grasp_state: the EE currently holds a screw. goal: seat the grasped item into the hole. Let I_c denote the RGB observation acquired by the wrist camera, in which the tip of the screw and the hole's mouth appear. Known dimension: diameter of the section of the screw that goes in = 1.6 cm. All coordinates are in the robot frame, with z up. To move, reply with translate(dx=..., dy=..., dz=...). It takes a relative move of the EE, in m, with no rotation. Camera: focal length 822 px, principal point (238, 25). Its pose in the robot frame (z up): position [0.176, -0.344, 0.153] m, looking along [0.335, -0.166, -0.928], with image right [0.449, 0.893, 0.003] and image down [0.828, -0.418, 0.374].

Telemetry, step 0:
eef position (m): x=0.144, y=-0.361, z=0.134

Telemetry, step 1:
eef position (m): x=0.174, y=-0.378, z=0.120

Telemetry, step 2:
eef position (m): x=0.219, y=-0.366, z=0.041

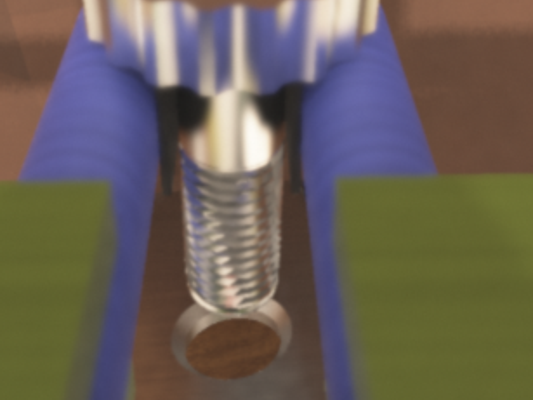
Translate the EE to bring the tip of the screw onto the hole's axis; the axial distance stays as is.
translate(dx=-0.001, dy=-0.001, dz=0.000)
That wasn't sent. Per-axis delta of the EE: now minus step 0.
x=0.075, y=-0.005, z=-0.093
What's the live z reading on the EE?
0.041
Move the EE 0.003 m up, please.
translate(dx=0.000, dy=0.000, dz=0.003)
